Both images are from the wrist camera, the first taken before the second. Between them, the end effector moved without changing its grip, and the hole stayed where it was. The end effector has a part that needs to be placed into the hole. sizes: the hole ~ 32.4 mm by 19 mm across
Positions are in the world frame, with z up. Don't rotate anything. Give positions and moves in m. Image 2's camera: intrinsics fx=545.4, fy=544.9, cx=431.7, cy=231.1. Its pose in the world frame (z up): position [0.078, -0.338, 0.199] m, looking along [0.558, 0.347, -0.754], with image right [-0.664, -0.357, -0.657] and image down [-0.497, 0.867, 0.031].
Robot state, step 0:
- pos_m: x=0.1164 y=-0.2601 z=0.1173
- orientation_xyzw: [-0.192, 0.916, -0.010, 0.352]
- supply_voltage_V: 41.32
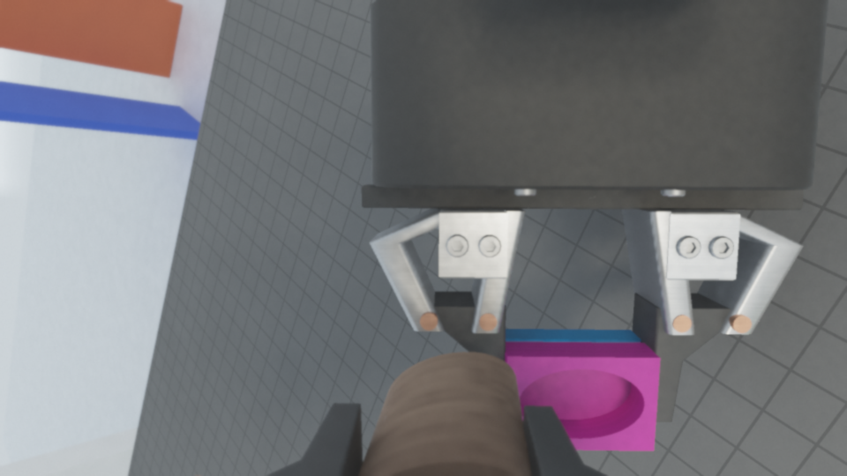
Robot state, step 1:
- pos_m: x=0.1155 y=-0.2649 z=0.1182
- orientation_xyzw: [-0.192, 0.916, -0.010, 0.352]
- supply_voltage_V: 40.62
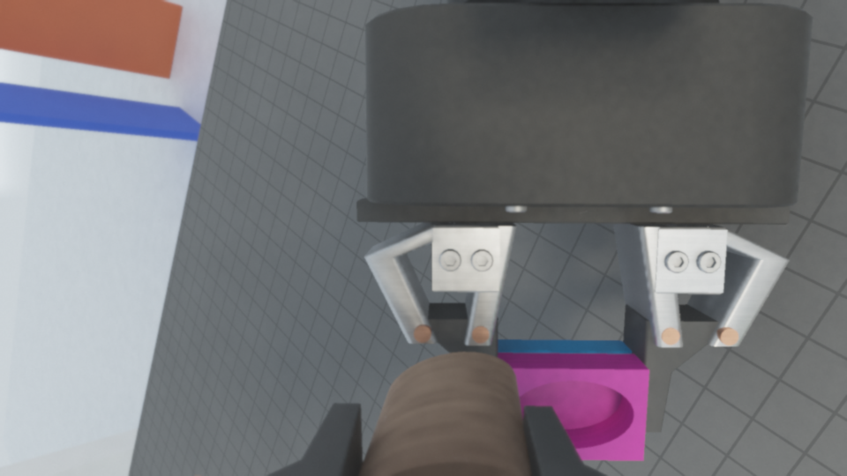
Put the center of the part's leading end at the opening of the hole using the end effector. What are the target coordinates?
x=0.0956 y=-0.2640 z=0.0887
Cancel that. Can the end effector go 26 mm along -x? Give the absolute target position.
x=0.0895 y=-0.2649 z=0.1182
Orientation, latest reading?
[-0.192, 0.916, -0.010, 0.352]
